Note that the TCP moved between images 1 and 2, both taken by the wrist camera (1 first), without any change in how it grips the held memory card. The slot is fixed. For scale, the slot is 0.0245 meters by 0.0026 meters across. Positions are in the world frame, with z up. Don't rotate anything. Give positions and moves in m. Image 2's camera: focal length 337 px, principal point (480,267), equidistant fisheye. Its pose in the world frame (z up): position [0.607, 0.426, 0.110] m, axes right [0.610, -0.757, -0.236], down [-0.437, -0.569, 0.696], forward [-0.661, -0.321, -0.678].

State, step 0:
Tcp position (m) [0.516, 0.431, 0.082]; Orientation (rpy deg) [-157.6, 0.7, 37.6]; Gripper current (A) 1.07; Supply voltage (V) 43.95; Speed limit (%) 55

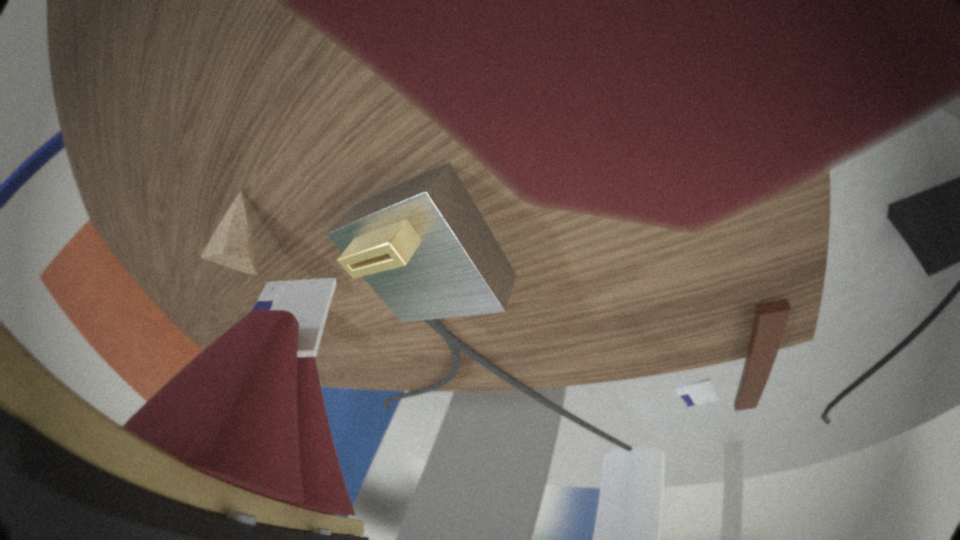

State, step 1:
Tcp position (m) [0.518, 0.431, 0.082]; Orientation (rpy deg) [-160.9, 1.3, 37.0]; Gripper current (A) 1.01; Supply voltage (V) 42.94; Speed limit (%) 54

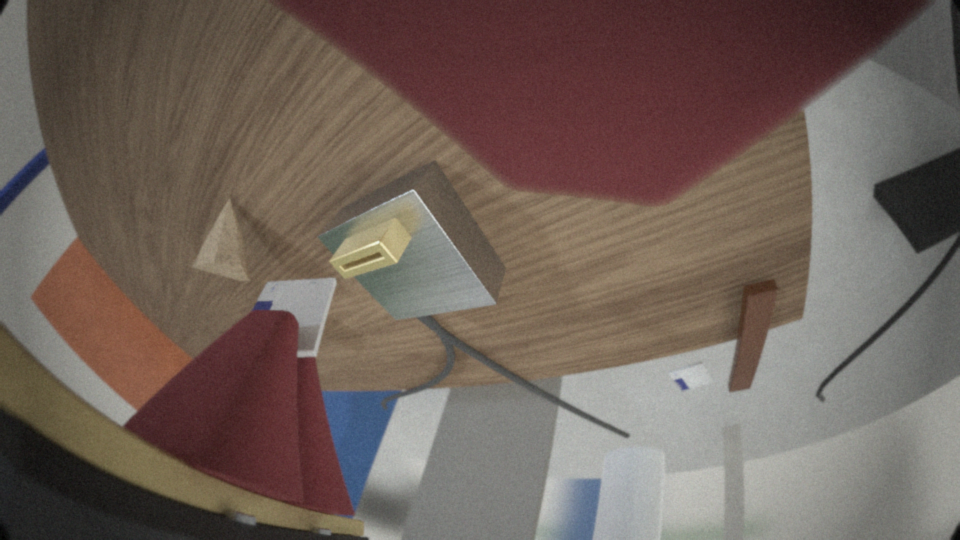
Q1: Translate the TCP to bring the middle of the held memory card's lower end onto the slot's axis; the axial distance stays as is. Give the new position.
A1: [0.510, 0.418, 0.082]

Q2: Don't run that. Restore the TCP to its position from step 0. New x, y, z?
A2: [0.516, 0.431, 0.082]
